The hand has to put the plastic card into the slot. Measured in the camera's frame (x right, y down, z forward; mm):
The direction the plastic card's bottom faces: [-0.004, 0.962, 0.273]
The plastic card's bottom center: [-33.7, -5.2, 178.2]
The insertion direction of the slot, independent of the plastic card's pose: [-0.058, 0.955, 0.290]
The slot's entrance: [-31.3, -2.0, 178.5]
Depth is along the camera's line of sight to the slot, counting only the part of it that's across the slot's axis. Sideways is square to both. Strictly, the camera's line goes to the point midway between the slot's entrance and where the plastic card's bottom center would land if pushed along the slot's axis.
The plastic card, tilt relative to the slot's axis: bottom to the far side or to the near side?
near side
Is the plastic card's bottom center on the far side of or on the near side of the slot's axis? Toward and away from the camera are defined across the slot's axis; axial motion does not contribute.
far side
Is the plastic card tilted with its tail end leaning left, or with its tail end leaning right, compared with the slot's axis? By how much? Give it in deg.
left, 3°
